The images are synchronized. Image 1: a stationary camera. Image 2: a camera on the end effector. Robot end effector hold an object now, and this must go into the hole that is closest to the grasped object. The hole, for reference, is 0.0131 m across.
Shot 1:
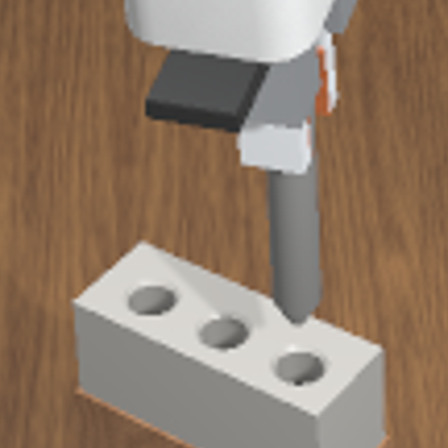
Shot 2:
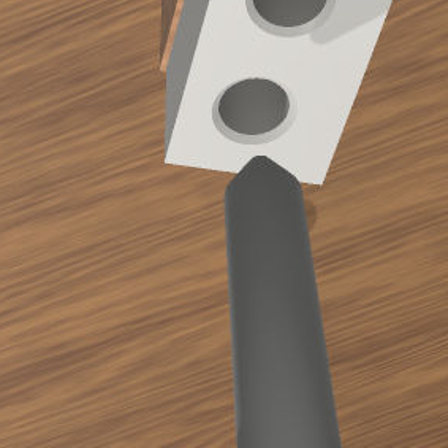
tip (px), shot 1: (297, 320)
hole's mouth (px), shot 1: (299, 364)
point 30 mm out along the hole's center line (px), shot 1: (295, 272)
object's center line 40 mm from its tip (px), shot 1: (292, 195)
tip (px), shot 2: (259, 164)
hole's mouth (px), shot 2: (254, 111)
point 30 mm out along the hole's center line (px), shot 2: (267, 231)
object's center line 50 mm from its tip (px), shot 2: (287, 434)
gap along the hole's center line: 14 mm
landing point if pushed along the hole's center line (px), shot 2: (254, 111)
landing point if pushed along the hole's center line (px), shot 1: (299, 364)
